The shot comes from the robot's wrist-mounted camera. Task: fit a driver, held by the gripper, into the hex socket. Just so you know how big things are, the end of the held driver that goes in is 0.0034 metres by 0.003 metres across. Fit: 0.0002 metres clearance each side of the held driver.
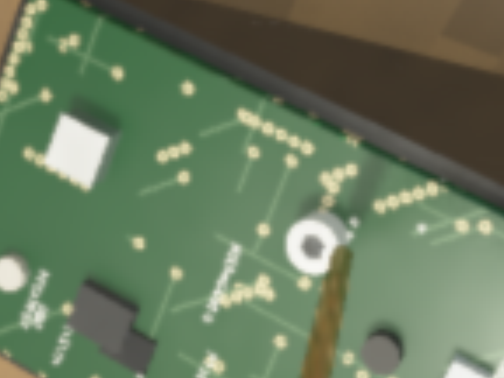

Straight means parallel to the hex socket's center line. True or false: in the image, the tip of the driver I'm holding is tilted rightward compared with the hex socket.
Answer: False

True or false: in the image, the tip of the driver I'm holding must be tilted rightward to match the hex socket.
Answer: True

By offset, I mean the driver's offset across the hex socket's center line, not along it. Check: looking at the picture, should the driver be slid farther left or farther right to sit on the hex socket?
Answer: Farther left

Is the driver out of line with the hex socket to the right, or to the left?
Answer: right

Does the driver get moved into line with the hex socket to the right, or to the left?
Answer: left

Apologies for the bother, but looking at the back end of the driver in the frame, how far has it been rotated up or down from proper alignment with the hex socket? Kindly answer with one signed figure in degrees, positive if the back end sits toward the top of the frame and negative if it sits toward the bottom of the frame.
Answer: -3°

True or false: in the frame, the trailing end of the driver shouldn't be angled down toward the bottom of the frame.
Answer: True
